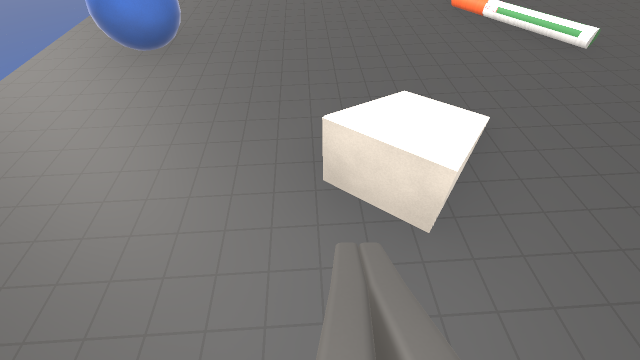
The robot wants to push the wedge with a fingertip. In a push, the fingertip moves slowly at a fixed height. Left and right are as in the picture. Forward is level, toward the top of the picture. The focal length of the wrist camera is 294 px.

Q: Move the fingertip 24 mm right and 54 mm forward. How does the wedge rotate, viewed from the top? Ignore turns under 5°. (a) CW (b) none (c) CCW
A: b
